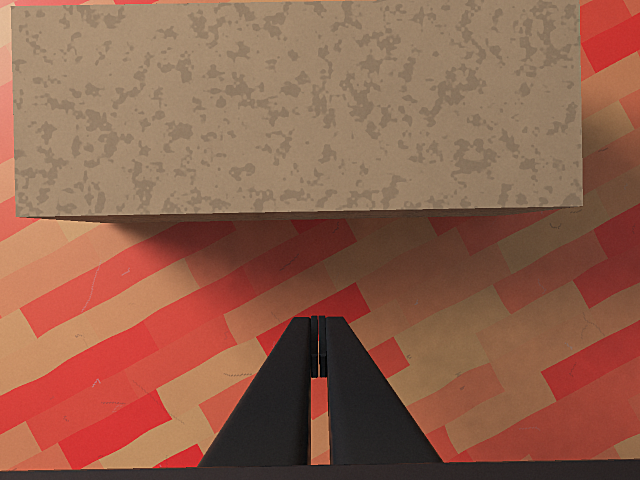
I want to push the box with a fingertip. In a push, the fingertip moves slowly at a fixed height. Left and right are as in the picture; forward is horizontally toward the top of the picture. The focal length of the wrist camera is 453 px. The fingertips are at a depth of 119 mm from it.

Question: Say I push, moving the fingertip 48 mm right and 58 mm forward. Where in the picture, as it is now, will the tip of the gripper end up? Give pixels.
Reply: (500, 104)

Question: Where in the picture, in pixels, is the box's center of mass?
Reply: (301, 130)

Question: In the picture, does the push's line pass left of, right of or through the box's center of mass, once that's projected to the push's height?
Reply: Right of it

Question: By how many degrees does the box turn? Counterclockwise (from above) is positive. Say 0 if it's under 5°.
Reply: 21
